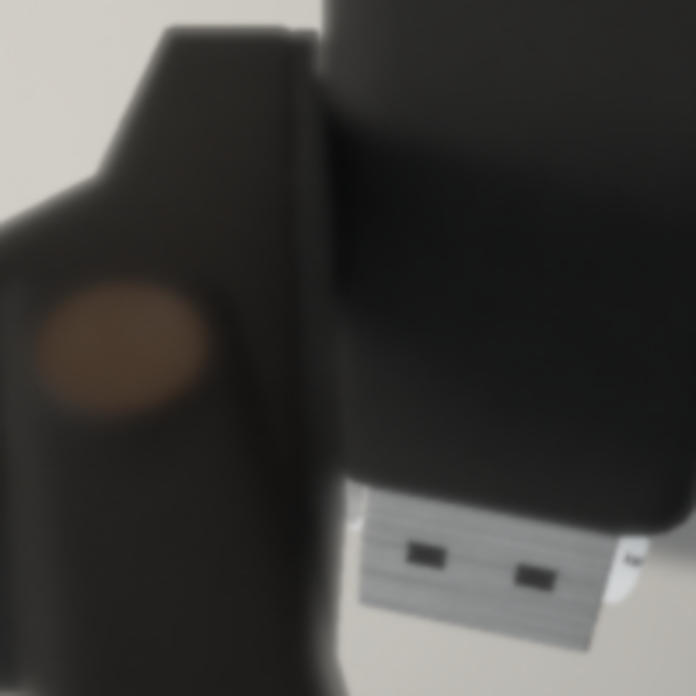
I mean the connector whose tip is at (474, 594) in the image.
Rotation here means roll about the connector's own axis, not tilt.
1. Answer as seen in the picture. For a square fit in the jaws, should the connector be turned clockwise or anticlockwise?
Anticlockwise

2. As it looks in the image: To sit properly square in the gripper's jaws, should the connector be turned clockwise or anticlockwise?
Anticlockwise

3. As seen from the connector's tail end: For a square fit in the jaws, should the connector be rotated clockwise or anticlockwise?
Anticlockwise
